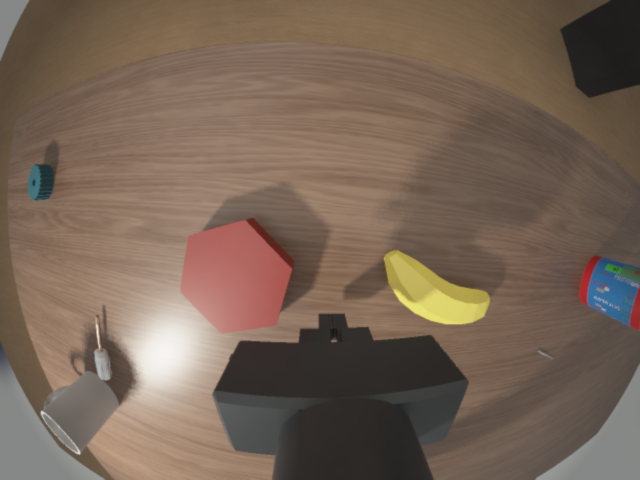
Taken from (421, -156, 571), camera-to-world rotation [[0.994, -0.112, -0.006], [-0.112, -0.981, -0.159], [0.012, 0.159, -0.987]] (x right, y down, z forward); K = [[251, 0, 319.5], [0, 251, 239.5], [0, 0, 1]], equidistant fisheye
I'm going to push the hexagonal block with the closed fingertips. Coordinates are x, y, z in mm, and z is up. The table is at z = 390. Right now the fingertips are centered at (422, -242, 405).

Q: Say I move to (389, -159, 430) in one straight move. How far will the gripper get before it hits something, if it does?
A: All the way

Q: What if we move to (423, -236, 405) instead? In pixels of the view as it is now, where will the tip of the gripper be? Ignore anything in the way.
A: (332, 311)

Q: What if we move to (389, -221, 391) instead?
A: (285, 291)

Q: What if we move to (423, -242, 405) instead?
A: (332, 318)
